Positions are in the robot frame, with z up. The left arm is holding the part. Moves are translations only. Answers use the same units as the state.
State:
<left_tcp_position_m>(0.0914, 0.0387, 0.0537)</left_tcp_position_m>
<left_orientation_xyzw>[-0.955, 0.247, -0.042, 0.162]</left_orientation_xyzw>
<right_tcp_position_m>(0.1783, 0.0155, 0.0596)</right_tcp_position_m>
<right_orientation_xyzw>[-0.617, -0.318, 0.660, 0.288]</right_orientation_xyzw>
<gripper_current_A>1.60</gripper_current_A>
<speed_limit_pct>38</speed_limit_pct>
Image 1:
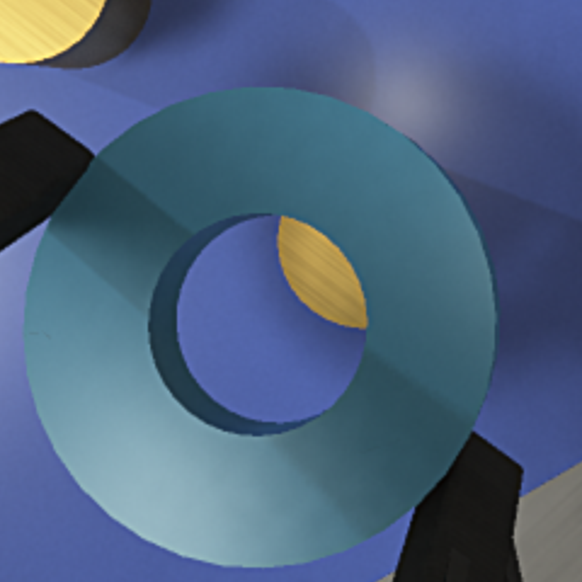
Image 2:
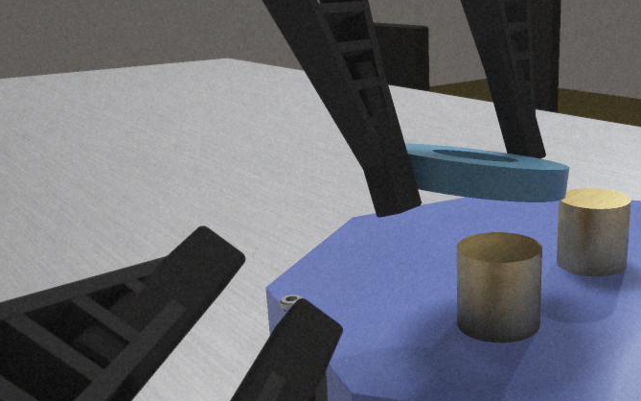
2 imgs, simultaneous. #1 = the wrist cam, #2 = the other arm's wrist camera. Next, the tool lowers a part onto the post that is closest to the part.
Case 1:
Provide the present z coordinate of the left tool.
0.0537
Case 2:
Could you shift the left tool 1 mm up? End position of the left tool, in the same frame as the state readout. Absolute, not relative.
(0.0914, 0.0387, 0.0547)
